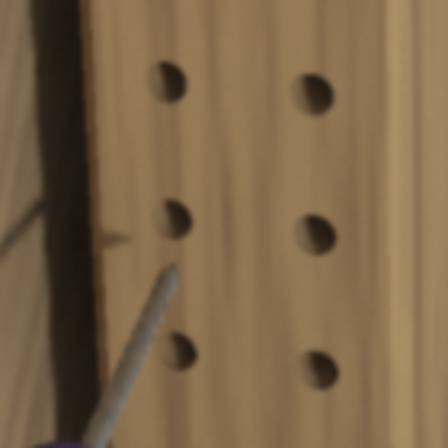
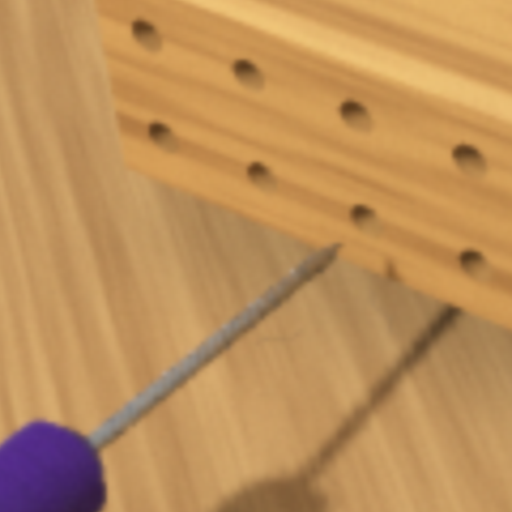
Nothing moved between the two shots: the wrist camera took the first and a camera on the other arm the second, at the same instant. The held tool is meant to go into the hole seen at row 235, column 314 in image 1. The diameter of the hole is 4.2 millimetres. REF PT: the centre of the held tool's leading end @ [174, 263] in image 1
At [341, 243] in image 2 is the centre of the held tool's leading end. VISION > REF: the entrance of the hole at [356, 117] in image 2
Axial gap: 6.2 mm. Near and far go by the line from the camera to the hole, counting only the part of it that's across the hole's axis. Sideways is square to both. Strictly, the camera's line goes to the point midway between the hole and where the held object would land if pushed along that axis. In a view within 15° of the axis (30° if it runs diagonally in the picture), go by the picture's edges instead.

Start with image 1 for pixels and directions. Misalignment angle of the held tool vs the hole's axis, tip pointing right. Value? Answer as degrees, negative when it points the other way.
-7

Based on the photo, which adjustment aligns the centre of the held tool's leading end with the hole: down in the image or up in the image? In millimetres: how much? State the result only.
2 mm up

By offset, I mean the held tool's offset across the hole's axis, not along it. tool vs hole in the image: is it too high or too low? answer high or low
low

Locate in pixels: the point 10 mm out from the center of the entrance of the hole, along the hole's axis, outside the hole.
[285, 280]

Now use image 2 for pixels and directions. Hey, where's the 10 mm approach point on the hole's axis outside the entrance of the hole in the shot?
[296, 172]

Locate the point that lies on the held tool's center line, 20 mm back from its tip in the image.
[217, 343]

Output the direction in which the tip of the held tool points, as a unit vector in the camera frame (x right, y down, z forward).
[0.51, -0.43, 0.75]

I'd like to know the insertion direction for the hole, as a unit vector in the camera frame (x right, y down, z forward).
[0.52, -0.53, 0.67]

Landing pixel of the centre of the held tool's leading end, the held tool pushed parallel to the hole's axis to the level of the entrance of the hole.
[376, 209]

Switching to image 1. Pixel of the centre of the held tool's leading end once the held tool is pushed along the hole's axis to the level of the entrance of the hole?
[195, 236]

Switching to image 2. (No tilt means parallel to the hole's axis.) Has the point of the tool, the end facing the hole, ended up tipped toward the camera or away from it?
Away from it

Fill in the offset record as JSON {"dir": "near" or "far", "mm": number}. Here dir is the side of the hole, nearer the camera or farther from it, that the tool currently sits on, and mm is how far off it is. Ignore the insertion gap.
{"dir": "far", "mm": 8}

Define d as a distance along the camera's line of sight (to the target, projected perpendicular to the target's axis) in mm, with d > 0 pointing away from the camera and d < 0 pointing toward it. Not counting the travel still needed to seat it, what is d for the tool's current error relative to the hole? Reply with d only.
8
